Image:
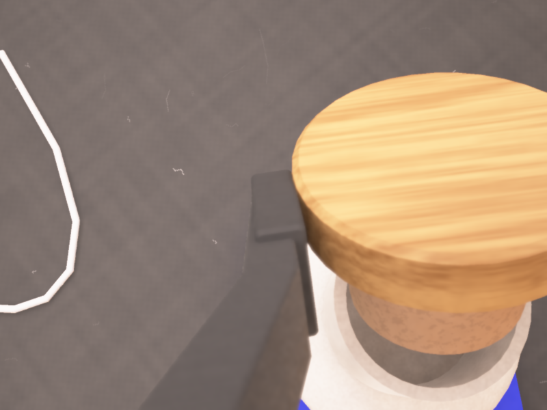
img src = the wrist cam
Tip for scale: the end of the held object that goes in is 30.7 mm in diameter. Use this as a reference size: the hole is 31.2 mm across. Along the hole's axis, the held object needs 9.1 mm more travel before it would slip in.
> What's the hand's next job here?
Swing the held object's tail end 6° right and 34° down in the image, pivoting on its leading end. Move the held object 2 mm right and 1 mm down in the image. Then push it straight in.
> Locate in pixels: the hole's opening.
(432, 298)
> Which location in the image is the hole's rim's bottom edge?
(438, 388)
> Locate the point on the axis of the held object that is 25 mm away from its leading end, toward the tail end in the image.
(444, 165)
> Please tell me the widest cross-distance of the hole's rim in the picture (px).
178 px
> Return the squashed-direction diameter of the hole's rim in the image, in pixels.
166 px
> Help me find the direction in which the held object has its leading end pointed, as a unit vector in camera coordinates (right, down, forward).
[0.12, 0.75, 0.65]
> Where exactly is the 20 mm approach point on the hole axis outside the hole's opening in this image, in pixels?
(463, 283)
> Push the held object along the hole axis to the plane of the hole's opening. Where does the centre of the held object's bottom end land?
(422, 290)
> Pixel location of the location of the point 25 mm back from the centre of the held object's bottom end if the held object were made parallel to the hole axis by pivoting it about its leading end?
(481, 256)
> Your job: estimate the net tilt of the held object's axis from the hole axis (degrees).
35°
